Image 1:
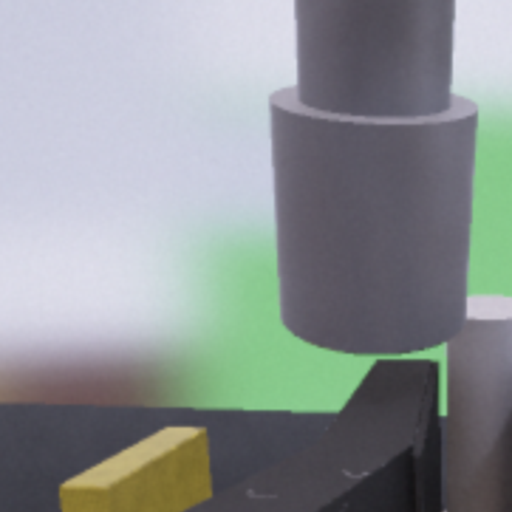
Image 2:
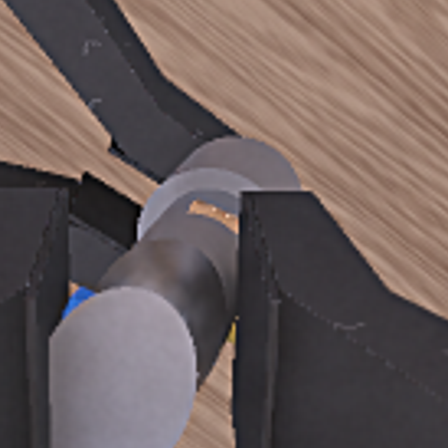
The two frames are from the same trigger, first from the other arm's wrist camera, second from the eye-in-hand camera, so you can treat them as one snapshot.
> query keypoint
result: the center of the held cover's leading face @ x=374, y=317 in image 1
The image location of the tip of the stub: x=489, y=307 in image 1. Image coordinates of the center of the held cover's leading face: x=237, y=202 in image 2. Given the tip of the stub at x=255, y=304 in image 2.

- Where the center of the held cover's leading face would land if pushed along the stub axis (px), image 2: x=237, y=198
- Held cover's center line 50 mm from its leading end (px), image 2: x=151, y=332
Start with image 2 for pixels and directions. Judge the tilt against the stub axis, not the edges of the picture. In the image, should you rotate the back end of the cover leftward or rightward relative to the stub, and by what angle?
Rightward, 7°
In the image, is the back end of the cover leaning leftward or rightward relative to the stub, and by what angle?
Leftward, 7°
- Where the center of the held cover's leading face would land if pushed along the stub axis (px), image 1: x=374, y=335
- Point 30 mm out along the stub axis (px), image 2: x=249, y=395
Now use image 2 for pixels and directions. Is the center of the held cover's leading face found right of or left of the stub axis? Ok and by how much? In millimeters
Left, 3.8 mm
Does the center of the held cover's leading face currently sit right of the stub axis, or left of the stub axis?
Left
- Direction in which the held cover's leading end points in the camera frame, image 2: [0.23, -0.33, 0.92]
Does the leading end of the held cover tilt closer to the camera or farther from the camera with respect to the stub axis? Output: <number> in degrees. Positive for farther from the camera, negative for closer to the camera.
0
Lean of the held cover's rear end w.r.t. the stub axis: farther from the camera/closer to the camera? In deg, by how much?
0°
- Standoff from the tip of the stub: 1.9 mm
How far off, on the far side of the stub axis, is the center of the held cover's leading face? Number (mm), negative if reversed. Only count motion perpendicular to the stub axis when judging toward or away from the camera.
-15.0
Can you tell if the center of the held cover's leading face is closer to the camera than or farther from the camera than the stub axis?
Closer
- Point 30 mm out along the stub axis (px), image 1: x=493, y=1
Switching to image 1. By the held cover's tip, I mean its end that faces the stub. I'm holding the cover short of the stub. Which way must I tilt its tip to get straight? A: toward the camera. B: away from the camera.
A
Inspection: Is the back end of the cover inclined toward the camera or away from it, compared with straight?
The back end is inclined 6° toward the camera.
